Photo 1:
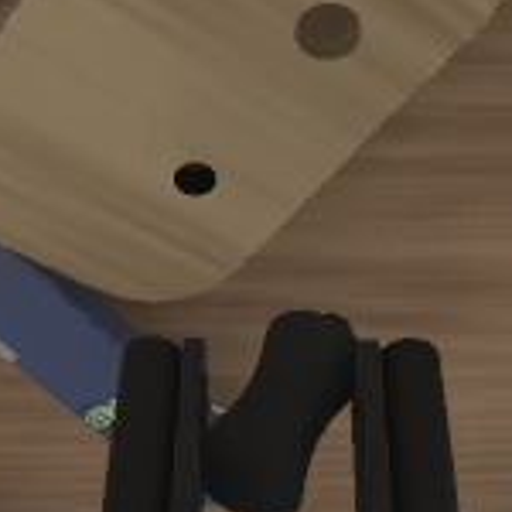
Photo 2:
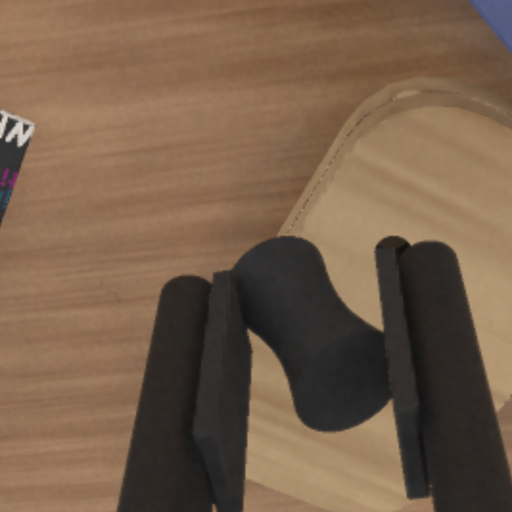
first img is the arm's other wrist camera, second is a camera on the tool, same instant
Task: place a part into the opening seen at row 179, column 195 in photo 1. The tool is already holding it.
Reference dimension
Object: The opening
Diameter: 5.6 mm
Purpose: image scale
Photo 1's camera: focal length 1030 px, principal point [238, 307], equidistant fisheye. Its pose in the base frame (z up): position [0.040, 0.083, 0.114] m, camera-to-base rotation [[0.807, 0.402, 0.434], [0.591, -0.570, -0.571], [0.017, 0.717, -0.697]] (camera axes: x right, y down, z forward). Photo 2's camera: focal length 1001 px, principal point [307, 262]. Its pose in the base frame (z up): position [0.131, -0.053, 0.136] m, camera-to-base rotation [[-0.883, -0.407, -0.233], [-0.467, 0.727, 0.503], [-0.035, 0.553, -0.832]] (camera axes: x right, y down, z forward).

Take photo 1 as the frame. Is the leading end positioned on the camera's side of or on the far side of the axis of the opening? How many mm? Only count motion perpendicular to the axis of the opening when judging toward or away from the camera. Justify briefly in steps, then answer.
Photo 1: leading end at [334, 327], opening at [195, 179]
Photo 2: leading end at [258, 260], opening at [393, 251]
Let g be the gap along the axis, d the offset away from photo 1's camera, and s the offset to the right in photo 1
s ≈ 16.6 mm
In photo 1 it looks 17.9 mm out along the axis: 0.63 g + 0.78 d - 0.08 s = 17.9
In photo 2 it looks 0.0 mm out along the axis: 0.55 g - 0.83 d + 0.08 s = 0.0
Solving: g = 15.7 mm, d = 12.0 mm
Answer: 12.0 mm to the far side
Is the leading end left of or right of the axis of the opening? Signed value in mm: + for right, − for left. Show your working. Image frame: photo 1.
Leading end at [334, 327], opening at [195, 179]
Gap along the axis ≈ 15.8 mm
Pushed straight in, it lands at [325, 242]
Its miss has a component of 126.4 px right
Scale that way ≈ 7.63 px/mm
Offset = 126.4 / 7.63 = 16.6 mm
Answer: 16.6
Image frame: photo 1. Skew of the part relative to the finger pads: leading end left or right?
right
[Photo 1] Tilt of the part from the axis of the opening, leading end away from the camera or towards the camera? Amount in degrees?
6 deg away
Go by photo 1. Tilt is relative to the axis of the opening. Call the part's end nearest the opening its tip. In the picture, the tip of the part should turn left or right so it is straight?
left
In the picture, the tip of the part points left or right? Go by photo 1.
right
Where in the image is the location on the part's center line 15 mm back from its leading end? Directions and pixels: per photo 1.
[286, 407]
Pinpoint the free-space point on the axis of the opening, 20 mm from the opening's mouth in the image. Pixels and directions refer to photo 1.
[192, 290]
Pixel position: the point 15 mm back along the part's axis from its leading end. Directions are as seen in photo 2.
[306, 324]
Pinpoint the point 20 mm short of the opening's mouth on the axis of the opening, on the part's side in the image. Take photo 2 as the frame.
[398, 334]
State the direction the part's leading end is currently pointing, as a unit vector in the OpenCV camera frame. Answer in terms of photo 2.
[-0.42, -0.51, 0.75]
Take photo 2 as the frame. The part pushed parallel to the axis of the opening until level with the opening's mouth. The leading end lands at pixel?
[266, 199]
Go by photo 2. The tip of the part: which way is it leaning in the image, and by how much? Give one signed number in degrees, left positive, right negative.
27°
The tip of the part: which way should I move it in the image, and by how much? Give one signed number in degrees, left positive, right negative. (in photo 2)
-27°
